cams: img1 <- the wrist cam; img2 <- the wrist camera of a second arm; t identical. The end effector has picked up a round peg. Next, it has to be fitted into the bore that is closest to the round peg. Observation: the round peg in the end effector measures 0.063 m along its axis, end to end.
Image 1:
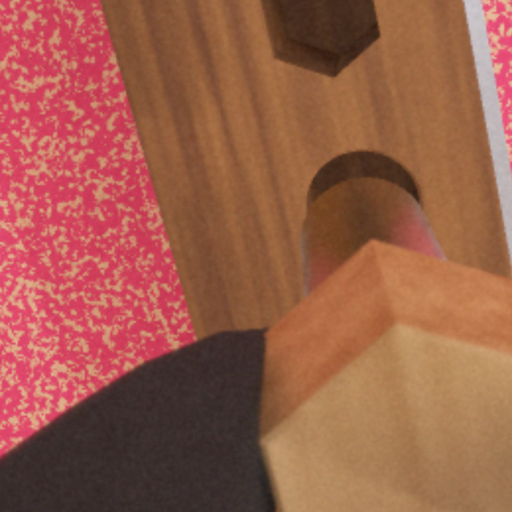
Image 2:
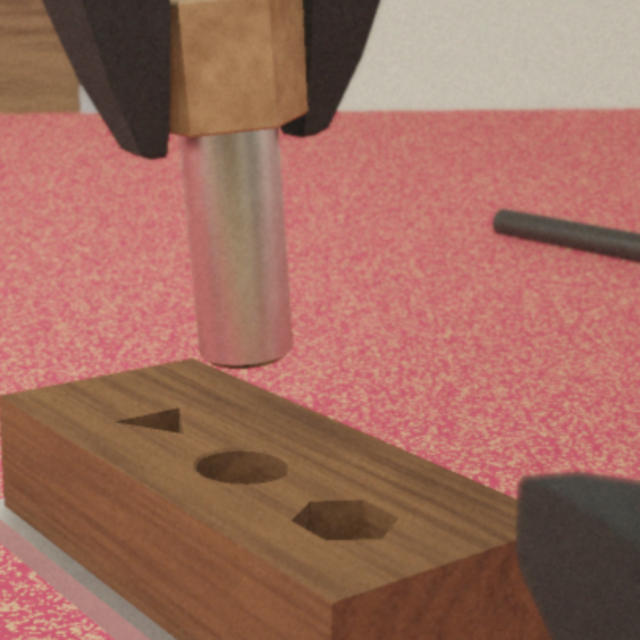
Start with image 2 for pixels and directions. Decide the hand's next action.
Tilt the round peg's back end 5 deg right and 3 deg away from the camera, pivoting on its tip. Shift the round peg 3.0 mm away from the camera. Then push it straight in.
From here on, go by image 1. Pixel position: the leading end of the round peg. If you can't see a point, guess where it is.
(364, 237)
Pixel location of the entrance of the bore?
(362, 207)
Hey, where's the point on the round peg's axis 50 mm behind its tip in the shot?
(411, 410)
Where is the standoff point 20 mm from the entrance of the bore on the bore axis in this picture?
(358, 250)
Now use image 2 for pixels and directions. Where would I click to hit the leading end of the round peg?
(246, 354)
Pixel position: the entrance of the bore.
(242, 465)
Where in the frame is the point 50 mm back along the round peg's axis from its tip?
(223, 73)
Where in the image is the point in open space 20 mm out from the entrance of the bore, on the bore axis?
(244, 364)
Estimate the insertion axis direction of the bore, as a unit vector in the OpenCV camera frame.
[0.00, 0.95, 0.33]
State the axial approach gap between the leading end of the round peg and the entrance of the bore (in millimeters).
22.8 mm
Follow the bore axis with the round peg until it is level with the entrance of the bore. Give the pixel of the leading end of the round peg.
(244, 471)
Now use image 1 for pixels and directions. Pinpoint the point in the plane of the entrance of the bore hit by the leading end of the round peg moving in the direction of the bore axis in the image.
(367, 189)
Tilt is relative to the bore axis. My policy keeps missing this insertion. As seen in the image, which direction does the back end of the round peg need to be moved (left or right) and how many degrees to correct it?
Left, 6 degrees
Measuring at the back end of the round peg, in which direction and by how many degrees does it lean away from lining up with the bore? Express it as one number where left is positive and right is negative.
-6°
